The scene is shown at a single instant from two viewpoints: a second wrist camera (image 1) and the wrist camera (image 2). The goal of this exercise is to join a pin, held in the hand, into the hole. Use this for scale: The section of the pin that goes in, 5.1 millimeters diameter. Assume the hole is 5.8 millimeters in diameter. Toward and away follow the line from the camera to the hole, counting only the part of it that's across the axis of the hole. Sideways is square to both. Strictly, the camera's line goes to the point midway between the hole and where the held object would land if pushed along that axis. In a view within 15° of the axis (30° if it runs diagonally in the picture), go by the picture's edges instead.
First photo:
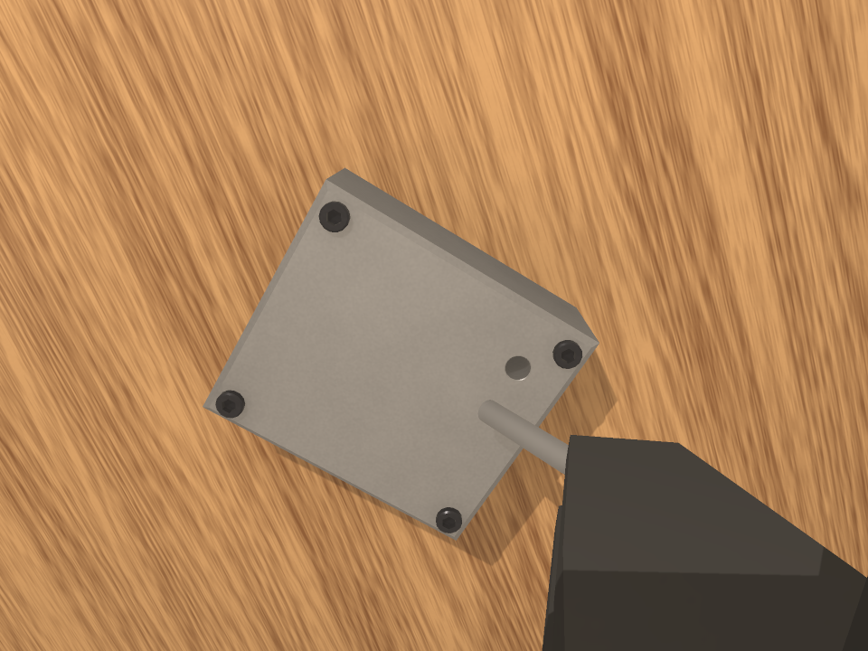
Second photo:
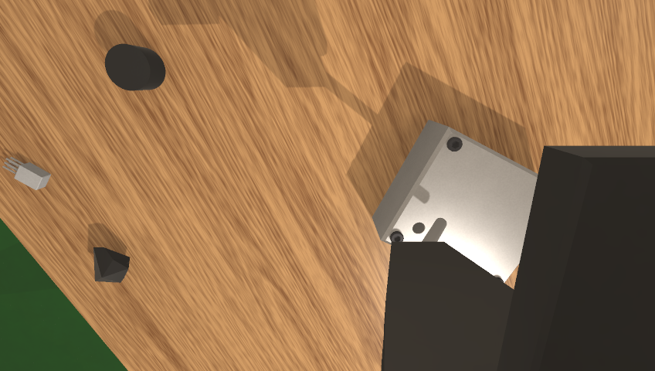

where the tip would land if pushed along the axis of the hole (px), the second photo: [434, 214]
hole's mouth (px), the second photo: [418, 228]
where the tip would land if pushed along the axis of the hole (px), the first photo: [483, 393]
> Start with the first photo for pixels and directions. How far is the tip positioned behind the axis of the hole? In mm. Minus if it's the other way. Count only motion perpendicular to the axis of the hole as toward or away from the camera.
4.5
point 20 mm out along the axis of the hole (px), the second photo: [432, 248]
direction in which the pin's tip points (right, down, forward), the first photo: [-0.53, -0.26, 0.81]
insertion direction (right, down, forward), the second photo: [-0.02, -0.31, 0.95]
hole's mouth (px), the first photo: [518, 368]
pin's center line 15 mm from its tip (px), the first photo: [530, 437]
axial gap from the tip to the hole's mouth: 8.7 mm
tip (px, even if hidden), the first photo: [486, 409]
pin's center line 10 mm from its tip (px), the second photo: [435, 231]
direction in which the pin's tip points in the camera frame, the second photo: [0.52, -0.30, 0.80]
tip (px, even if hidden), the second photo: [441, 222]
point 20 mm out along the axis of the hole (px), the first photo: [528, 405]
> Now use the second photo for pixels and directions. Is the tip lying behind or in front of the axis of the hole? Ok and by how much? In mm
1.1 mm in front
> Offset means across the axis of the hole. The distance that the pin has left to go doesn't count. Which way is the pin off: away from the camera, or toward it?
toward
